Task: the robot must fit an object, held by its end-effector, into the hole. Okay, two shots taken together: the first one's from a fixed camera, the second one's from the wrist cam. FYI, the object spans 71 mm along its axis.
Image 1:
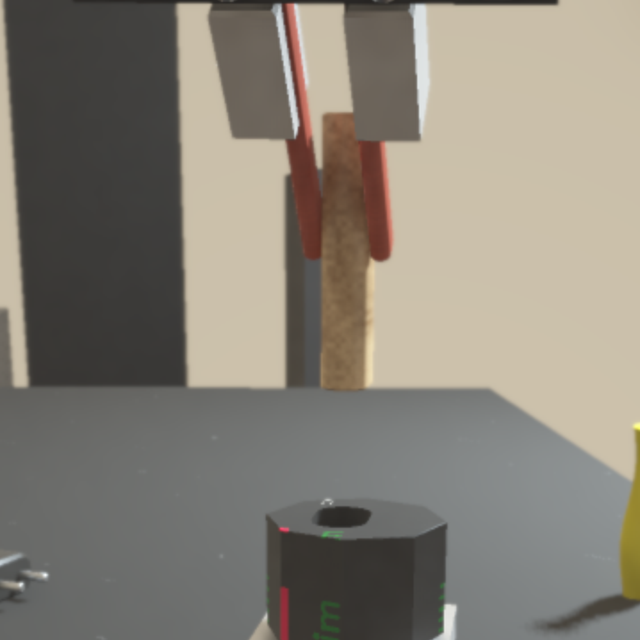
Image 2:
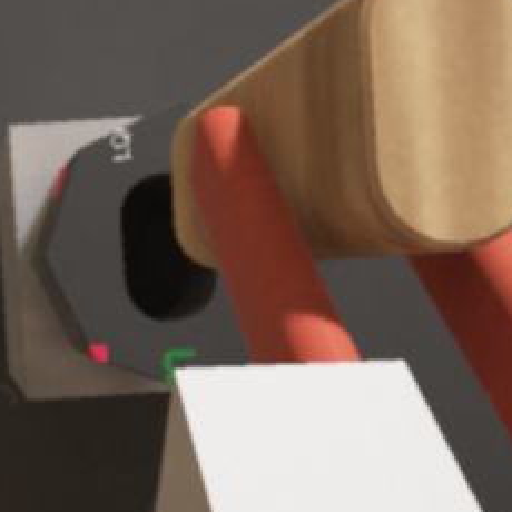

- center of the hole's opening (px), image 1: (341, 516)
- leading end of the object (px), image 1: (347, 386)
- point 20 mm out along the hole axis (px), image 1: (342, 447)
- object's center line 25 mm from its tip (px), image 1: (348, 294)
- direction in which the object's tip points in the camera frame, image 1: [-0.02, 0.95, 0.30]
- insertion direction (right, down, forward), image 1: [-0.02, 0.95, 0.30]
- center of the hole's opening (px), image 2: (168, 247)
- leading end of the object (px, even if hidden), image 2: (217, 187)
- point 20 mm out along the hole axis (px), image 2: (193, 242)
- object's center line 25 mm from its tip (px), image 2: (270, 166)
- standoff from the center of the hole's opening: 36.1 mm
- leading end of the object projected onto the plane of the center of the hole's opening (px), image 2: (166, 206)
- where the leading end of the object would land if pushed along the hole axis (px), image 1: (346, 511)
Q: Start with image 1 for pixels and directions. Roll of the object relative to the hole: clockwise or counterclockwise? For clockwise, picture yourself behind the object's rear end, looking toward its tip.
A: clockwise
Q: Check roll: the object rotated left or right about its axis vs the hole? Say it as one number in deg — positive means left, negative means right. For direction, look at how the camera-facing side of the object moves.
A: 2
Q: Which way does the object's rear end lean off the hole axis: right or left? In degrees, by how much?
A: 0°
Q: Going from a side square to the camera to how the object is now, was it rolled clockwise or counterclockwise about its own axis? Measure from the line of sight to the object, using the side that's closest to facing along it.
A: clockwise
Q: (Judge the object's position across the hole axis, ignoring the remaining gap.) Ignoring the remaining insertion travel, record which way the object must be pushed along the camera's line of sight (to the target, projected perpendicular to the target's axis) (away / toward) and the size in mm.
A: Toward, 7.0 mm
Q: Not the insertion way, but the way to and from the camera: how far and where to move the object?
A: 7.0 mm closer to the camera
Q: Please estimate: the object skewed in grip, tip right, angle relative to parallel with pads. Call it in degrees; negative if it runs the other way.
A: 0
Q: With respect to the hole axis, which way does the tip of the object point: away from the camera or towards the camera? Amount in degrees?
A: 0°
